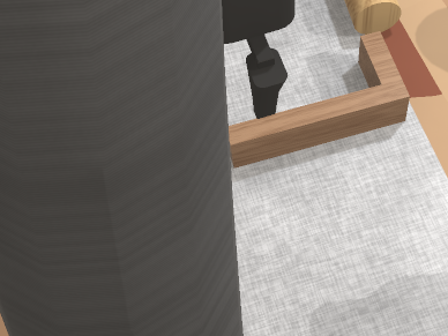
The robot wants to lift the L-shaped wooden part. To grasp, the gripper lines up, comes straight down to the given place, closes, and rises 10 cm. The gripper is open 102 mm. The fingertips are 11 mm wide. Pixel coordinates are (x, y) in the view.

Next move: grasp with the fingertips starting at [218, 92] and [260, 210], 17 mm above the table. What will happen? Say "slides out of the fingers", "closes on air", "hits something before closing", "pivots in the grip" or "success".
success
